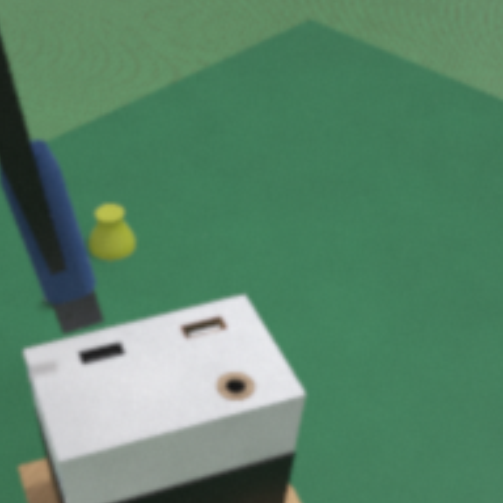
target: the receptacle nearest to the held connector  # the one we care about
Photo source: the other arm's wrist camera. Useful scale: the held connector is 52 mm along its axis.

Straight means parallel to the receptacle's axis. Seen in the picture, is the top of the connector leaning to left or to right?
left
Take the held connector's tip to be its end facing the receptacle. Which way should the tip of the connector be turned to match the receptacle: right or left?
Left
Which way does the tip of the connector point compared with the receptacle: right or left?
Right
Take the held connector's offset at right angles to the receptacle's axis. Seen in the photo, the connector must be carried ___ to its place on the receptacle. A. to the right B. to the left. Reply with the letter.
A
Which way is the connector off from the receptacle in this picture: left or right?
left
